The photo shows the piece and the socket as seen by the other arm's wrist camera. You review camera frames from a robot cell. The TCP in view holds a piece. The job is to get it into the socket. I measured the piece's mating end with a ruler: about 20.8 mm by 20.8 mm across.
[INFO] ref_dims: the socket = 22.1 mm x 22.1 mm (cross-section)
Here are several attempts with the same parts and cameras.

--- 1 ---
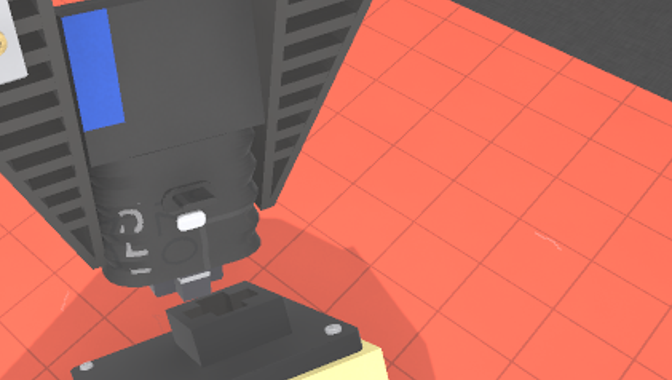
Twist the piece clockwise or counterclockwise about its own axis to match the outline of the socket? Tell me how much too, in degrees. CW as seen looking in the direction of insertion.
0 degrees

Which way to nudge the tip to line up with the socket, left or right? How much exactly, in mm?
8.2 mm right

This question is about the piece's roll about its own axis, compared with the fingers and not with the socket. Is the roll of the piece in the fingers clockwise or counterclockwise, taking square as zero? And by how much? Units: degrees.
1 degree clockwise

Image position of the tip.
(184, 282)

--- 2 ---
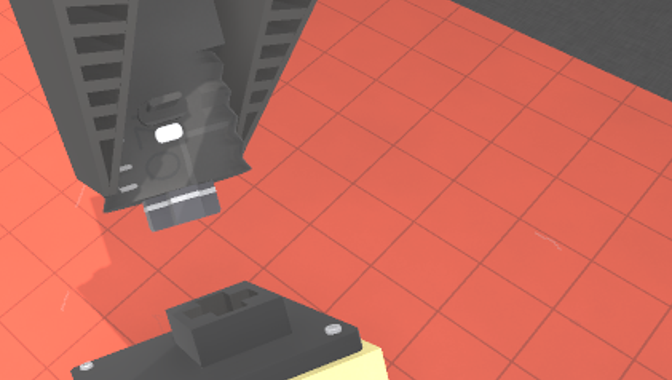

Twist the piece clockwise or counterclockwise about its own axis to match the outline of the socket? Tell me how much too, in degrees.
5 degrees counterclockwise

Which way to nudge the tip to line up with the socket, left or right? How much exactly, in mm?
3.1 mm right

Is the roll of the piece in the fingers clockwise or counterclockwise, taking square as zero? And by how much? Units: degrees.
28 degrees clockwise

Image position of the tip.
(185, 222)

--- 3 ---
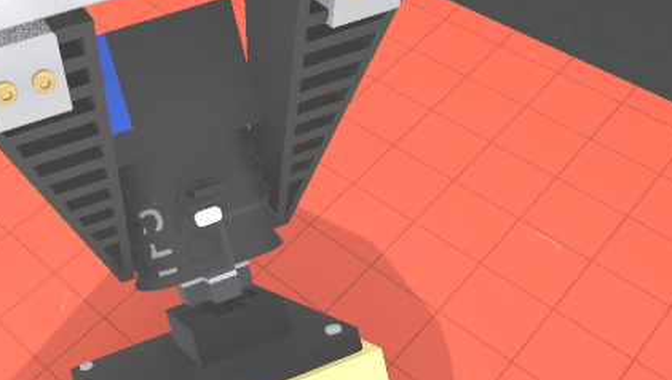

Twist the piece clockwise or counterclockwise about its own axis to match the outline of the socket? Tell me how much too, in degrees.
0 degrees

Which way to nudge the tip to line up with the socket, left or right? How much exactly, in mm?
0.0 mm

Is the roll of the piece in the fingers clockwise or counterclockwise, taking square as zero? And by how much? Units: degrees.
0 degrees

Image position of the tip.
(217, 293)

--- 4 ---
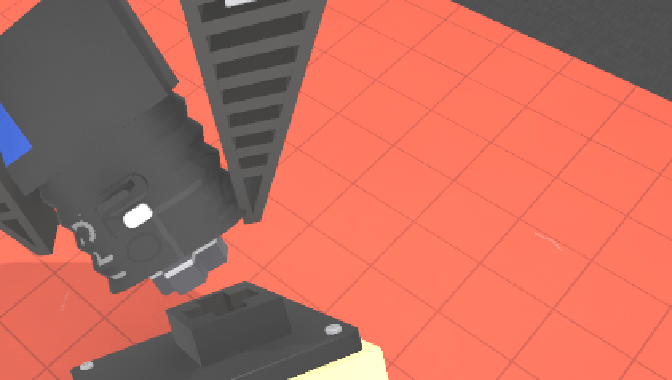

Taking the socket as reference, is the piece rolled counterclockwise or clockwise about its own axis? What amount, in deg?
27 degrees clockwise

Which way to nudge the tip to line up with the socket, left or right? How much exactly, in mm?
4.0 mm right

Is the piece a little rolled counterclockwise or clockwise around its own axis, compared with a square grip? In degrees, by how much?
2 degrees counterclockwise

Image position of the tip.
(197, 273)

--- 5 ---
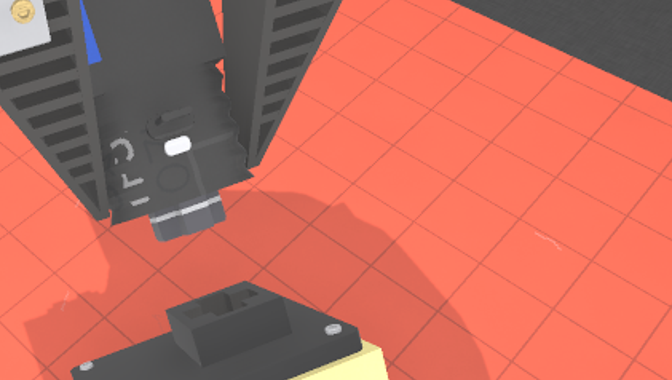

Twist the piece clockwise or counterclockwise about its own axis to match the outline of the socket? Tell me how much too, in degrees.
1 degree clockwise

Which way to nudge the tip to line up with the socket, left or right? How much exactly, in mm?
2.1 mm right

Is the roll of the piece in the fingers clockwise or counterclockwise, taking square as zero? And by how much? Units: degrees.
0 degrees

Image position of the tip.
(191, 231)

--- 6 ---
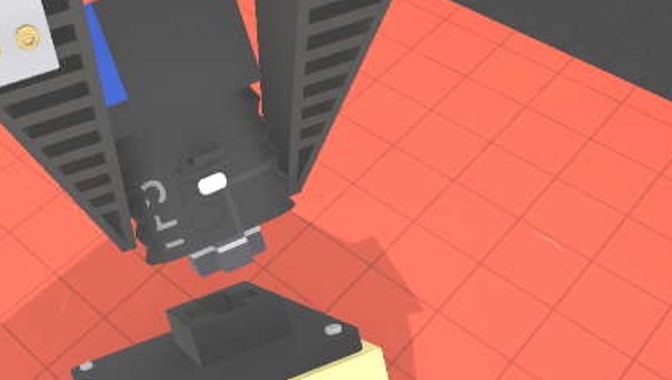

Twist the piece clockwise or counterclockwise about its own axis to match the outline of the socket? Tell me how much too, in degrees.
4 degrees counterclockwise

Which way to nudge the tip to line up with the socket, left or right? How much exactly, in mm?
6.2 mm left

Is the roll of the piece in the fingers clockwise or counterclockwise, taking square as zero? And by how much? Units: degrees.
0 degrees

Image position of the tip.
(230, 262)

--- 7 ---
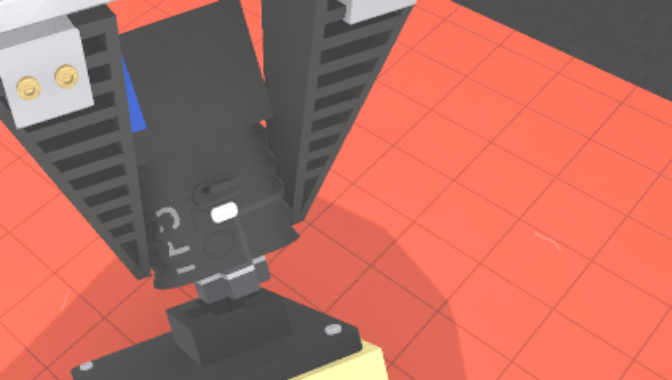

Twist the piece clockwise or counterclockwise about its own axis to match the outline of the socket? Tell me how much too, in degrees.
0 degrees

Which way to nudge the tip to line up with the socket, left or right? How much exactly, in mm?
5.4 mm left

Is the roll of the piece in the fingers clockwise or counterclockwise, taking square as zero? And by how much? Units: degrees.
0 degrees

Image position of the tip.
(235, 289)

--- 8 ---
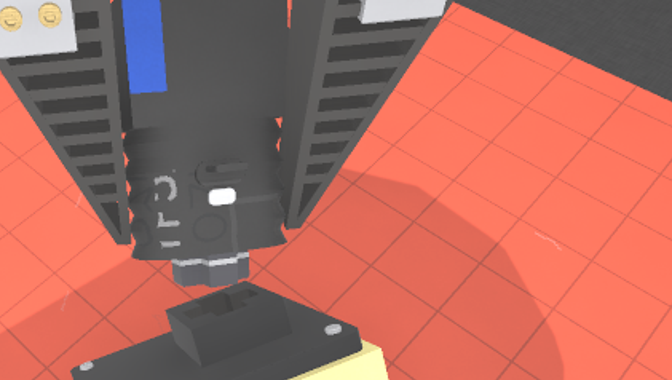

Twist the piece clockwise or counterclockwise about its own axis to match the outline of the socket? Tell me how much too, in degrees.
2 degrees clockwise

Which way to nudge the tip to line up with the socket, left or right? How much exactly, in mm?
0.7 mm right

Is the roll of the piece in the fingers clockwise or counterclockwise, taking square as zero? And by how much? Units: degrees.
13 degrees counterclockwise

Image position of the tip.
(211, 280)
